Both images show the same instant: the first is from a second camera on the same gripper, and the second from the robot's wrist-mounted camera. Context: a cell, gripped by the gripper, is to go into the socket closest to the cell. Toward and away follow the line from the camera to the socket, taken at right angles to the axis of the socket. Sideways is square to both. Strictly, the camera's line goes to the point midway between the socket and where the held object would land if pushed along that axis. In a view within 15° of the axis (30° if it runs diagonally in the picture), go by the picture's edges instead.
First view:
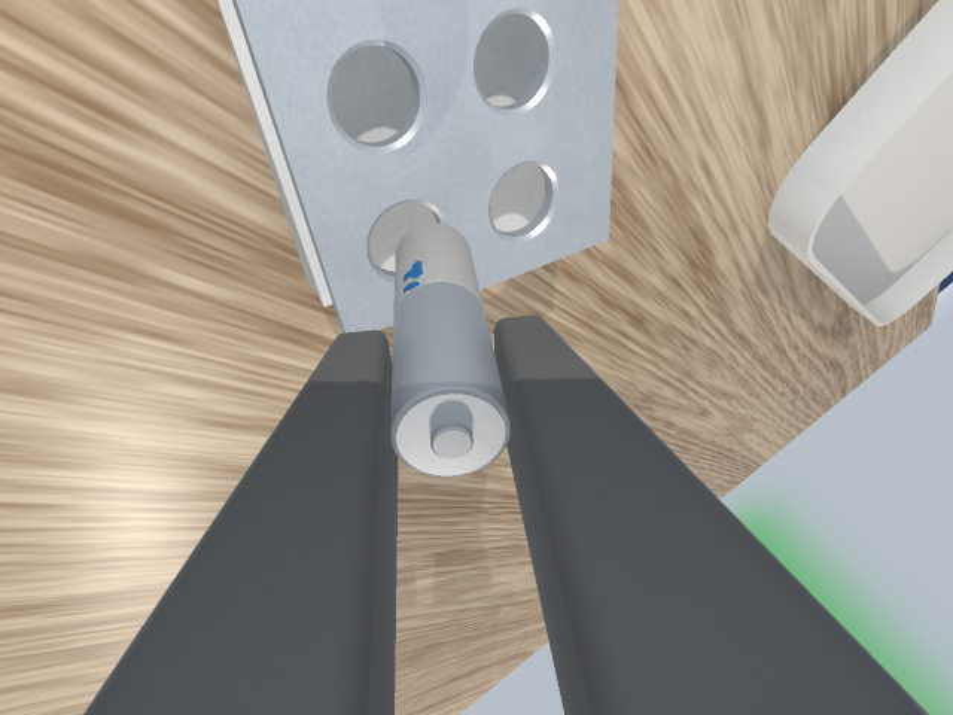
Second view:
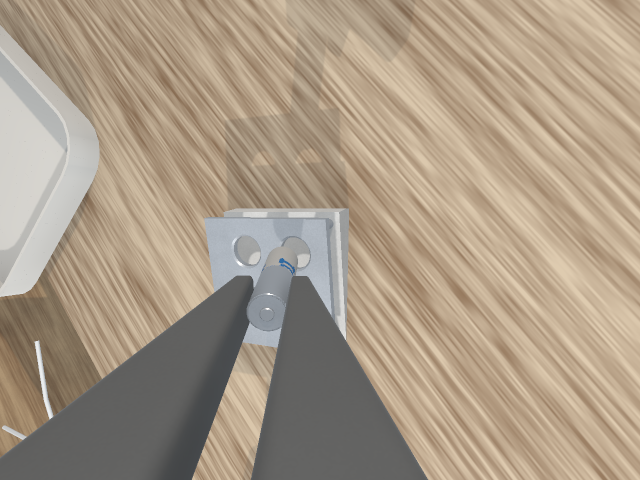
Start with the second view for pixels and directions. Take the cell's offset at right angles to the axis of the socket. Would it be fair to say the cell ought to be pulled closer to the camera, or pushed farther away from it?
pulled

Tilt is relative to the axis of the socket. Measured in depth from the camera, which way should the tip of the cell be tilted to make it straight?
Toward the camera

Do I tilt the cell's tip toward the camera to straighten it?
Yes.

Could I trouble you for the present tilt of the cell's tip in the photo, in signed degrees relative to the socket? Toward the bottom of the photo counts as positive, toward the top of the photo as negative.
-14°

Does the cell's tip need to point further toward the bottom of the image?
Yes
